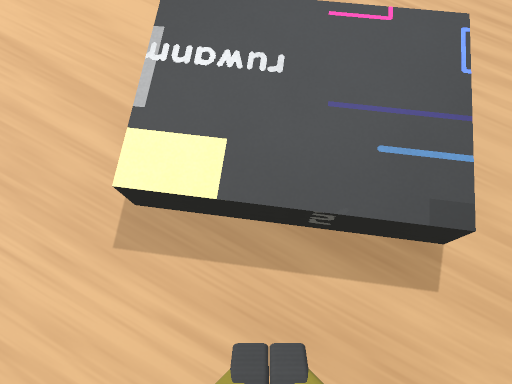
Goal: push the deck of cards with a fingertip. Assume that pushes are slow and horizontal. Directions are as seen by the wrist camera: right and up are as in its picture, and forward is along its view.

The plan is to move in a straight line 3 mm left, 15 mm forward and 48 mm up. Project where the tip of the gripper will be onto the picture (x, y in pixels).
(254, 159)

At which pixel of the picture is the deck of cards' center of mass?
(298, 111)

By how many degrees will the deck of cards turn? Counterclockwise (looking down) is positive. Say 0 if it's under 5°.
-7

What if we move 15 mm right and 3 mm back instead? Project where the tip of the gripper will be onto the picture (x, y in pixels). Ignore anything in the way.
(340, 370)
